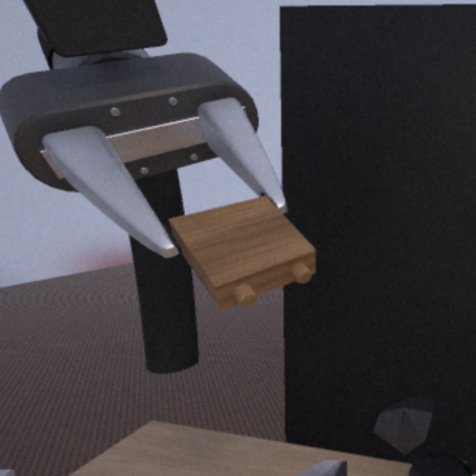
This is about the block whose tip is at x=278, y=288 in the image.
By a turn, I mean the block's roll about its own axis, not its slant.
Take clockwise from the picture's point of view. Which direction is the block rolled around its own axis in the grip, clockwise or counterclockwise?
Clockwise
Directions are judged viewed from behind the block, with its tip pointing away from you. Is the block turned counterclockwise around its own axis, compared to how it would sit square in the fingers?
Yes
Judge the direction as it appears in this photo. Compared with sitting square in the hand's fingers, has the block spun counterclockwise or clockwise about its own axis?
Clockwise
